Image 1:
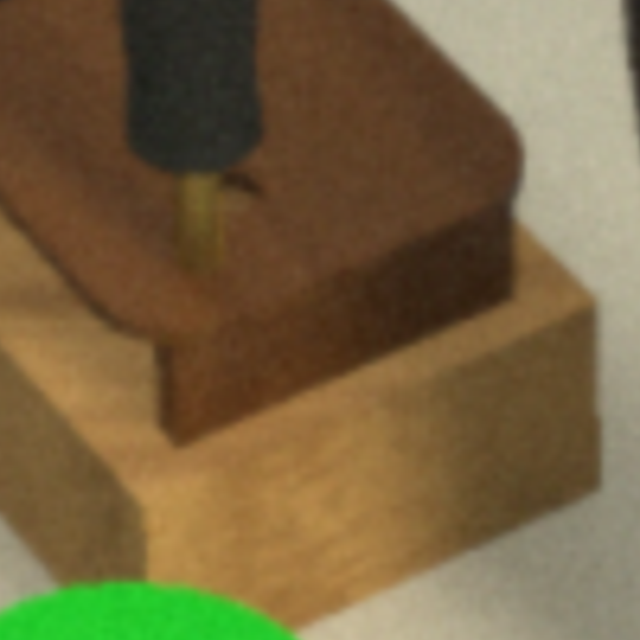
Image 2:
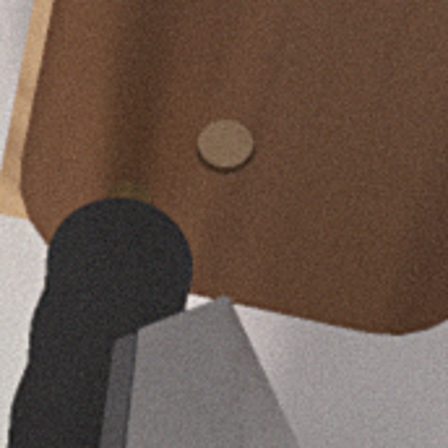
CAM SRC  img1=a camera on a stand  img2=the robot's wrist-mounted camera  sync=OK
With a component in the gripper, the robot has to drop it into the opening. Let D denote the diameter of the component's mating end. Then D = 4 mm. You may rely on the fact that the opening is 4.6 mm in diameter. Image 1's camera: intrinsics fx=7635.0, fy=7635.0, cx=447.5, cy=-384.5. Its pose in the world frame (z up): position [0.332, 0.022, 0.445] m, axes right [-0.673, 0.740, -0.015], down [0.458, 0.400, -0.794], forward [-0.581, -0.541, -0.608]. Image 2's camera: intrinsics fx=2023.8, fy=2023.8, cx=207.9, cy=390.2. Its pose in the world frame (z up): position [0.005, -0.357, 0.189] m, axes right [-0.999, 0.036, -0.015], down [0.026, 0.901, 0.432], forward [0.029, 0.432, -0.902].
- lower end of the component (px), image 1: (200, 257)
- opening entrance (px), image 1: (230, 191)
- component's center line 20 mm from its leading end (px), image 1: (191, 66)
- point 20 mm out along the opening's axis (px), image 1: (222, 1)
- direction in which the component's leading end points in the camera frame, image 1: [0.02, 0.79, 0.61]
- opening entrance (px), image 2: (225, 147)
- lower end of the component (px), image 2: (128, 203)
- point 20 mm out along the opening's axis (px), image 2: (223, 239)
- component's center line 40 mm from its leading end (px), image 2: (96, 426)
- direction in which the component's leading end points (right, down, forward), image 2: [0.01, -0.43, 0.90]
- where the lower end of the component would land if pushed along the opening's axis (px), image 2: (129, 200)
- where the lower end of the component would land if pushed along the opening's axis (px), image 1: (200, 264)

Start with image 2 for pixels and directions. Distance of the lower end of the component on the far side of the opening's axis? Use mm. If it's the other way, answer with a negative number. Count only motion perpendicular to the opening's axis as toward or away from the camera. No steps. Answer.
+5.2

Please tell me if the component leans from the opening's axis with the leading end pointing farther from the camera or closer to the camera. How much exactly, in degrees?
0.0°

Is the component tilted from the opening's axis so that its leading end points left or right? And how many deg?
0.0°

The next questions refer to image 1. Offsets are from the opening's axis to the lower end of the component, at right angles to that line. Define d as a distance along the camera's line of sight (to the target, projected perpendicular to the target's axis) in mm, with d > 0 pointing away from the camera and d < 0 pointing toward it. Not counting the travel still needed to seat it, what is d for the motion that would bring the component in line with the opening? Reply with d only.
8.6

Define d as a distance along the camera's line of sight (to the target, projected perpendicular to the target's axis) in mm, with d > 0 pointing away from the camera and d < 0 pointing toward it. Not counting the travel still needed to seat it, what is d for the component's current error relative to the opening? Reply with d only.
-8.6

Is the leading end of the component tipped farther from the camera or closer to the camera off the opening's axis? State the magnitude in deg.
0.0°
